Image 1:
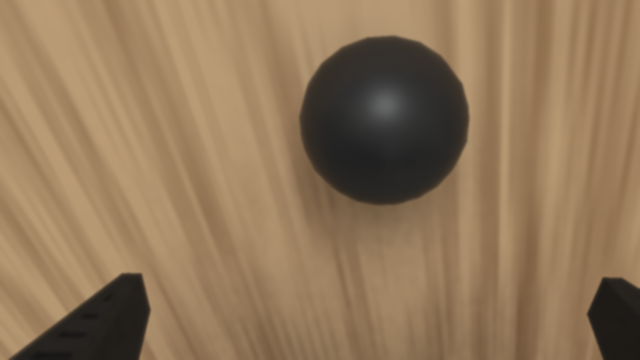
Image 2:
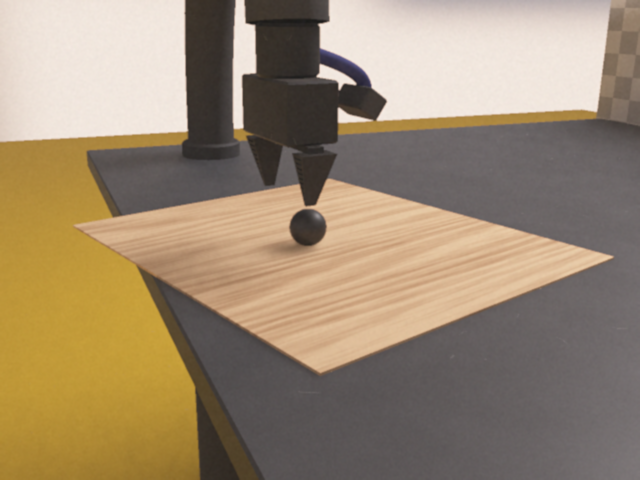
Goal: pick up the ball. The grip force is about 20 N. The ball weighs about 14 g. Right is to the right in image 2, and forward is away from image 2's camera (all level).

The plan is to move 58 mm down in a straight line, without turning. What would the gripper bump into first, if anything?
The table
